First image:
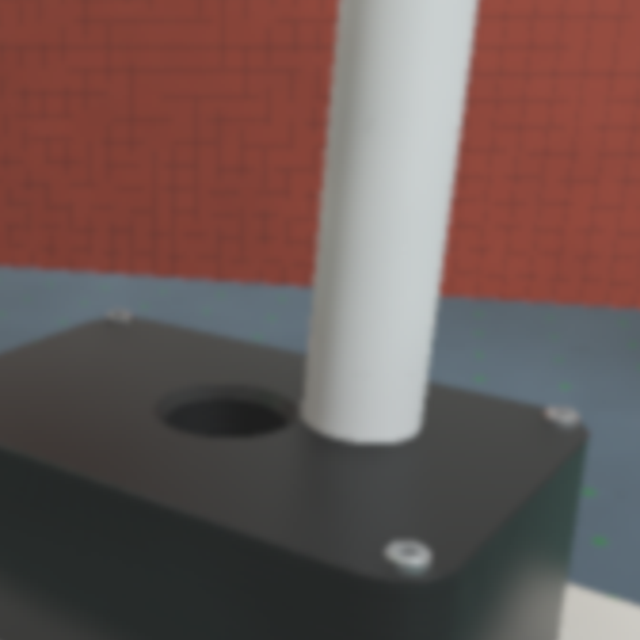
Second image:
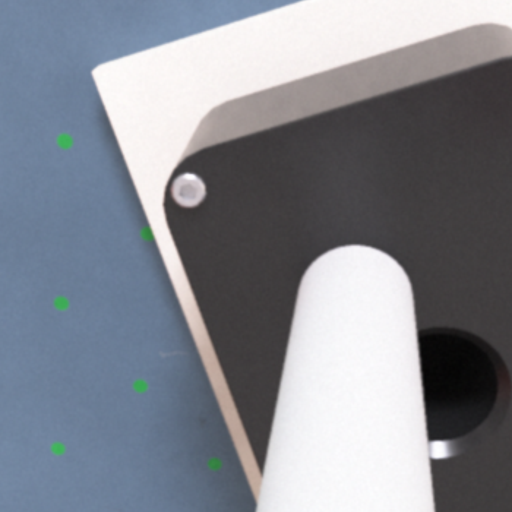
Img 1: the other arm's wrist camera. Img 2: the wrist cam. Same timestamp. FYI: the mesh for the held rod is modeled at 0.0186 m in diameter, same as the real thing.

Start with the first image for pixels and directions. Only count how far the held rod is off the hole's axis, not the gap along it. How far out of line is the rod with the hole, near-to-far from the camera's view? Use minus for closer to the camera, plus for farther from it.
-2.7 mm
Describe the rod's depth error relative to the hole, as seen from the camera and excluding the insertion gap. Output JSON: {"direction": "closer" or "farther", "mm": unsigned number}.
{"direction": "closer", "mm": 2.7}
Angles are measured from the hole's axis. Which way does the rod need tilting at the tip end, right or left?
Right
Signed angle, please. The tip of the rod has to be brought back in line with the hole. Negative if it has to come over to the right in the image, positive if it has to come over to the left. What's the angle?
-2°
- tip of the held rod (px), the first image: [360, 419]
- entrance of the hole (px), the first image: [225, 409]
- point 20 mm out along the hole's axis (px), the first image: [227, 294]
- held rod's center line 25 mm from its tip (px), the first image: [377, 269]
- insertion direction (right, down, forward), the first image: [0.02, 0.94, 0.34]
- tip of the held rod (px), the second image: [355, 300]
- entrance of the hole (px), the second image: [439, 393]
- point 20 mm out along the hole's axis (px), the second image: [450, 451]
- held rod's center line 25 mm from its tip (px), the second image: [352, 360]
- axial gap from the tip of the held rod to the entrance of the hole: 0.5 mm
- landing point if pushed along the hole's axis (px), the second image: [355, 299]
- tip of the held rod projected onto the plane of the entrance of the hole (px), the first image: [360, 422]
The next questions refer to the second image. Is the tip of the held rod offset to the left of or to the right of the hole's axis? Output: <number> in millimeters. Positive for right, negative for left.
-11.8
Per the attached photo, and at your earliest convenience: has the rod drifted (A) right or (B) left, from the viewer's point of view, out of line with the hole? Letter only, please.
B
